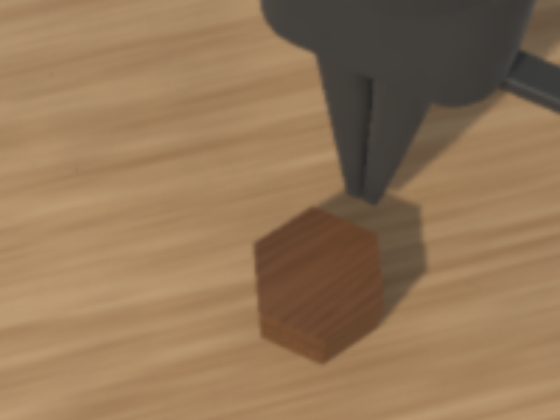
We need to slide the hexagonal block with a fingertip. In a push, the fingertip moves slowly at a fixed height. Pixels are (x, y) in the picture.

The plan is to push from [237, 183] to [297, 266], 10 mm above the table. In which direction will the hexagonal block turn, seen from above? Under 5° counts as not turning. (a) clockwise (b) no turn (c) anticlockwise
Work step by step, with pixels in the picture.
In the picture, it goes mostly down.
The center of mass is at [317, 287].
The push's line passes through the center of mass.
Pushing down, through the center of mass, slides it with almost no turn.
Answer: b
